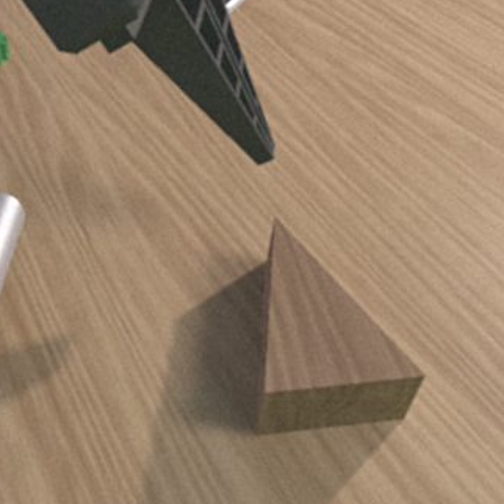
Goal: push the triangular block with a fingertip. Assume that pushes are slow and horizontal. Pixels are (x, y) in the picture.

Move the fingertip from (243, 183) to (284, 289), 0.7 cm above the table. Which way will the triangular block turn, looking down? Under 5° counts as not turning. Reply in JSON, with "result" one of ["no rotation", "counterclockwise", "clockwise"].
{"result": "no rotation"}
